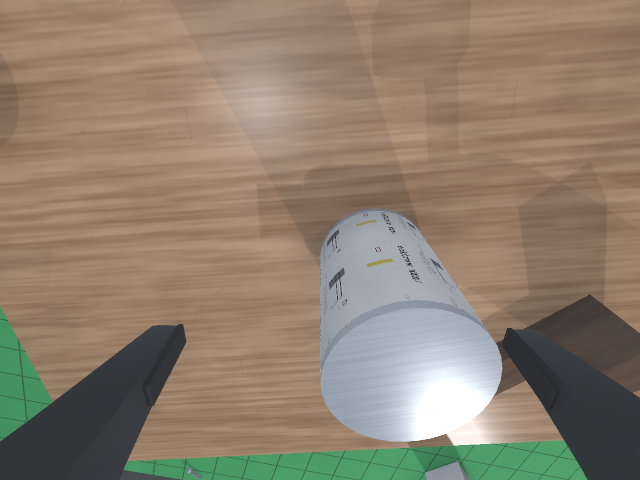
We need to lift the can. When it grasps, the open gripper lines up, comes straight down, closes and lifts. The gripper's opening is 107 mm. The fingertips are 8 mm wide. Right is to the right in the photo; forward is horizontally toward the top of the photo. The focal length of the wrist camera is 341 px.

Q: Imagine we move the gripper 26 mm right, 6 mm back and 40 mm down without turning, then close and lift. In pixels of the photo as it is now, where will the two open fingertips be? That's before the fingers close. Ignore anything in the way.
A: [276, 283] and [513, 286]

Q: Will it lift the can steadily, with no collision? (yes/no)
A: no

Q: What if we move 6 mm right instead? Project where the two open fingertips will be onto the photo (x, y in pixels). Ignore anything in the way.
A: [203, 332] and [521, 336]

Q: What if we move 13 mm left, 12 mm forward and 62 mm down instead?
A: [200, 228] and [421, 231]

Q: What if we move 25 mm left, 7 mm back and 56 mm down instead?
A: [178, 268] and [395, 271]

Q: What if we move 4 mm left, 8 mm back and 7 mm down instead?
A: [184, 337] and [478, 340]
